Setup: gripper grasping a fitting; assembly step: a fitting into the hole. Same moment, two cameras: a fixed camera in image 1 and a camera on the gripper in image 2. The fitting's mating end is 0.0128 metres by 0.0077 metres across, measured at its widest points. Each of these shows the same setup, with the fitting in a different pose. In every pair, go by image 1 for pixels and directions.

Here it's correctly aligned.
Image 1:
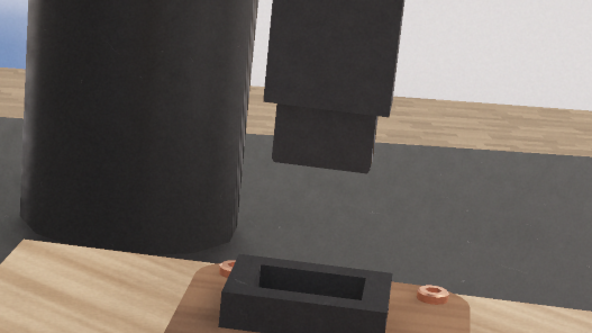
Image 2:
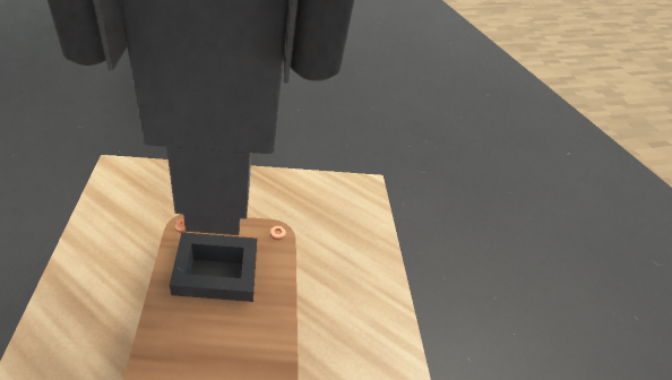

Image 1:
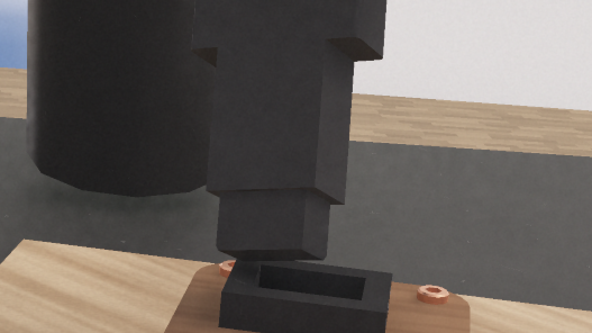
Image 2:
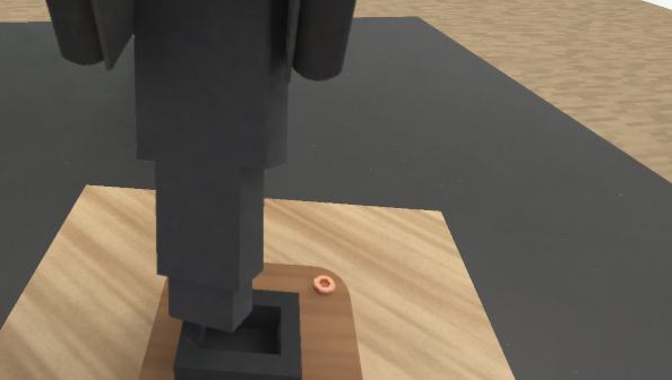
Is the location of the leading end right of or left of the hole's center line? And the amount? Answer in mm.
left, 5.6 mm
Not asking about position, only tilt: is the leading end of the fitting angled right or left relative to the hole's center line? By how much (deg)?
right, 2°
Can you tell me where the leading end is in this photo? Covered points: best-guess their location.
[271, 255]
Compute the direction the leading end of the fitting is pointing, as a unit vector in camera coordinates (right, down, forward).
[-0.07, 0.99, -0.15]

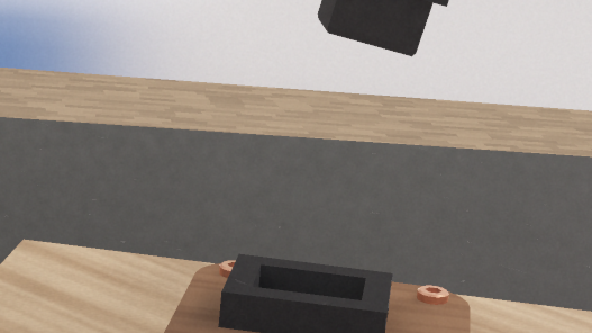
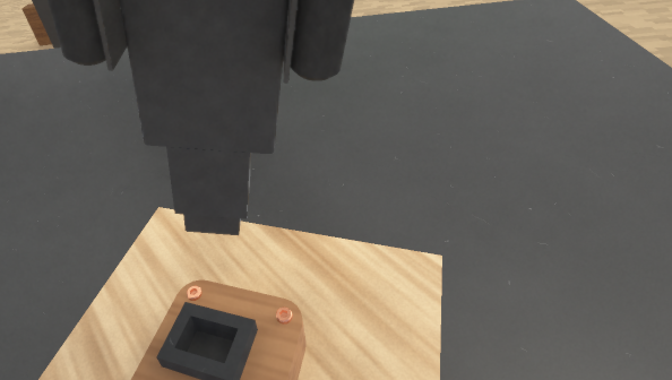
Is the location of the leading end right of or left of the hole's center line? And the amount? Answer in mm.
right, 3.8 mm
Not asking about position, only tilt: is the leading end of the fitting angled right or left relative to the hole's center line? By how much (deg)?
left, 12°
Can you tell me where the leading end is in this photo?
[364, 37]
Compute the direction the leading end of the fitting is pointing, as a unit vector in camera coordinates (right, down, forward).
[-0.31, 0.88, 0.35]

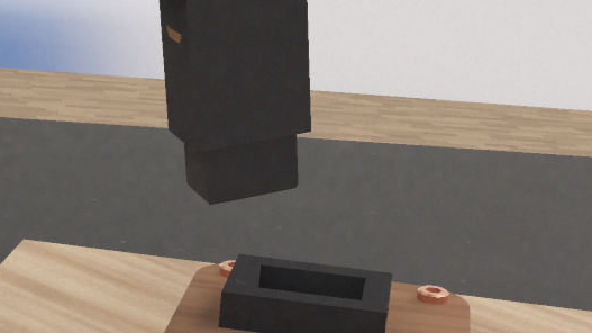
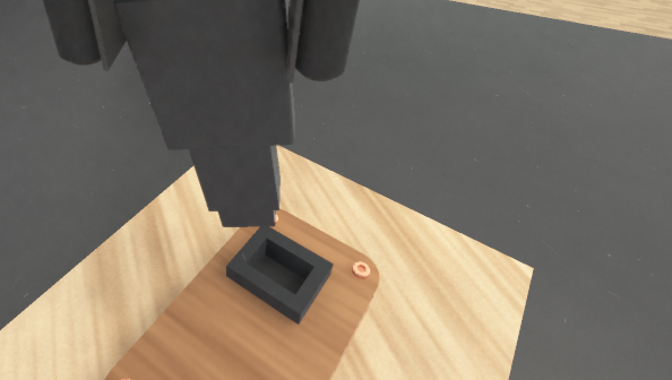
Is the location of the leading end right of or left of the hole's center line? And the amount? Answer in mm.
left, 10.2 mm
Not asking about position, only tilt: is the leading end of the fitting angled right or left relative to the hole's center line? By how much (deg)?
right, 7°
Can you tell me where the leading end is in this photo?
[242, 187]
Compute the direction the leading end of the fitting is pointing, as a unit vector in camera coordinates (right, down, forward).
[0.01, 0.89, 0.45]

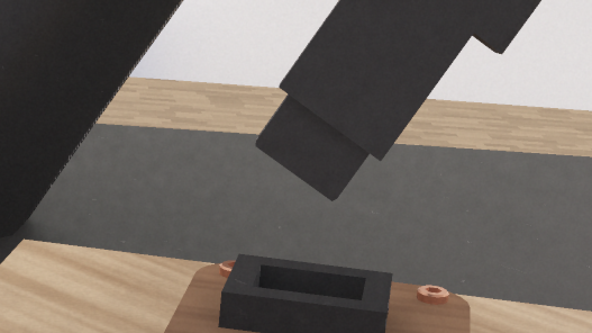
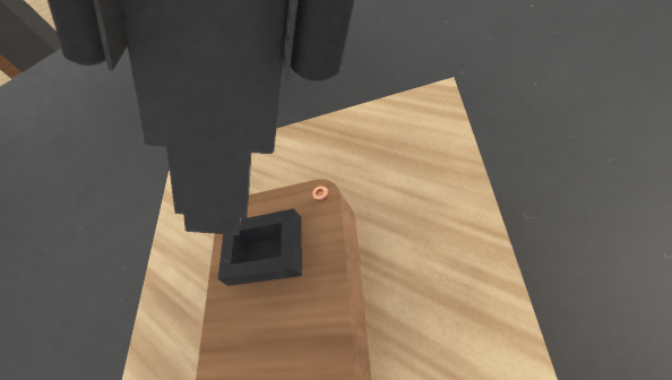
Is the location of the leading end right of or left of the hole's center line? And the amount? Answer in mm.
left, 3.7 mm
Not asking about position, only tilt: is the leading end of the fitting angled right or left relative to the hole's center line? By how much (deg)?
left, 30°
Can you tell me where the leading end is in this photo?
[294, 171]
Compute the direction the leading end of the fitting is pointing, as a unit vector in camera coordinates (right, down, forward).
[-0.59, 0.80, 0.14]
